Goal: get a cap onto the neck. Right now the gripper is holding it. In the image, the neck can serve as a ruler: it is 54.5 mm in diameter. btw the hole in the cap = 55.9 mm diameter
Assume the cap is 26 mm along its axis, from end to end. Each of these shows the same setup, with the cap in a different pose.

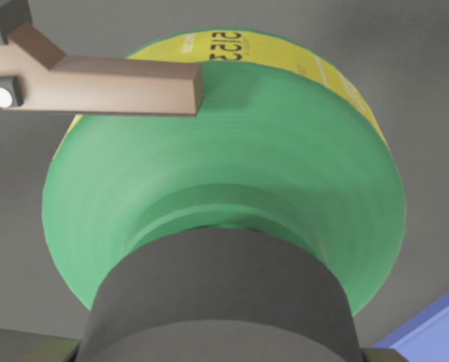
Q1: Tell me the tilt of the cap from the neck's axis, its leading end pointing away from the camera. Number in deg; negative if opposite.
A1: 0
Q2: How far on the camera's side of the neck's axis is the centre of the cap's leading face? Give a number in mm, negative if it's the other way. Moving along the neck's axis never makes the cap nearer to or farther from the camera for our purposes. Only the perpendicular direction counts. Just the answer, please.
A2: 0.0

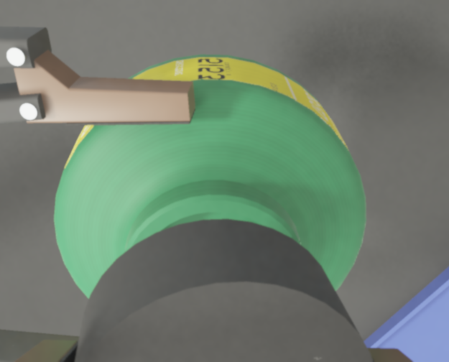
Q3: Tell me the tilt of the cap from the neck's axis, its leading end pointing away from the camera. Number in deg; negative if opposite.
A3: +6
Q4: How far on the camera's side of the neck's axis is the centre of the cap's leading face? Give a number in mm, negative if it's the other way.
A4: +8.9

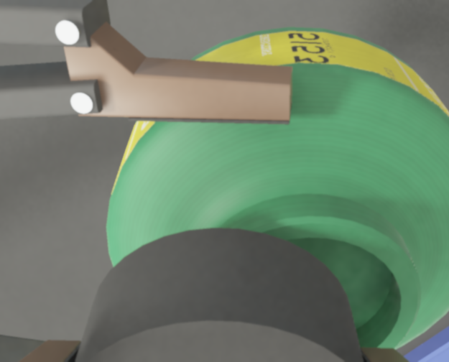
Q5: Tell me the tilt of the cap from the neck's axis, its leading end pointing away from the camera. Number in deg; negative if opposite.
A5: 0
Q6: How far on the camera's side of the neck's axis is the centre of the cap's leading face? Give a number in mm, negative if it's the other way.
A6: -0.7

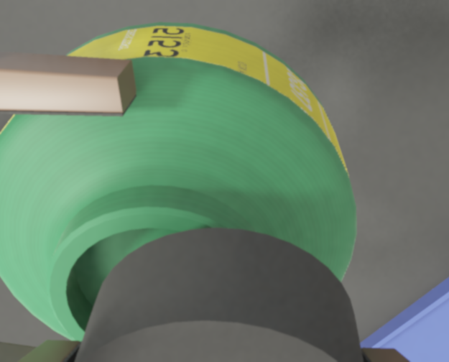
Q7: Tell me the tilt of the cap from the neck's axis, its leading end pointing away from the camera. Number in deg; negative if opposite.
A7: -1
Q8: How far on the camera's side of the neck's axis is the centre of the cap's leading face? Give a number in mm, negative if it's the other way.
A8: -1.2

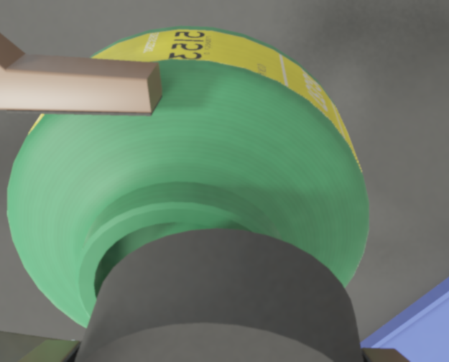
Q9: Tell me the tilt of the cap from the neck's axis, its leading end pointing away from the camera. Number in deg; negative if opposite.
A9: -1
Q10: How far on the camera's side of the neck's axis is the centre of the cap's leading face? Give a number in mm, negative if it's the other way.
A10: +0.9

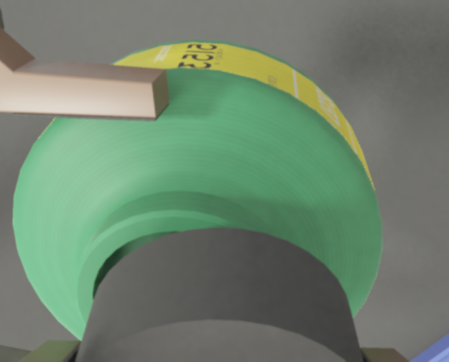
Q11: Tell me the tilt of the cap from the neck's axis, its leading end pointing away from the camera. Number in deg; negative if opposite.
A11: -3

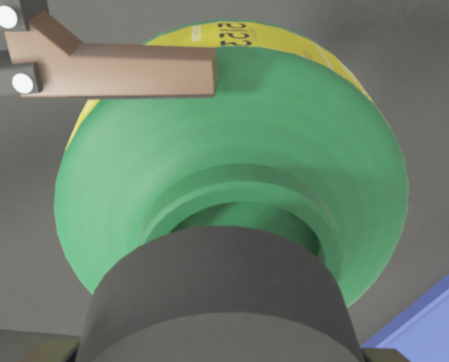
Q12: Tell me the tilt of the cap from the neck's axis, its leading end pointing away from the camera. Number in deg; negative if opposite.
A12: 0
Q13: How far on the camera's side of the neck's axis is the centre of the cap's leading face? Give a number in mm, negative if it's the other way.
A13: -2.6

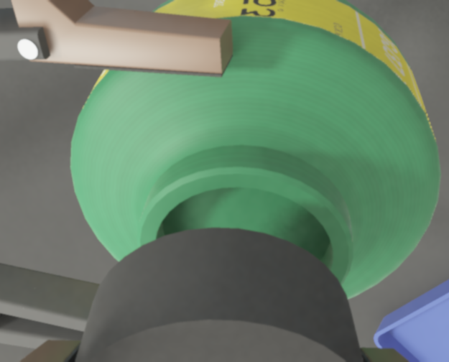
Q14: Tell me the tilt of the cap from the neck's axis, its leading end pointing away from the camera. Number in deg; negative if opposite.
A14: +6
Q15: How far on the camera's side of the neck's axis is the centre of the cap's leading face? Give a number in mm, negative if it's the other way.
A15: -7.0
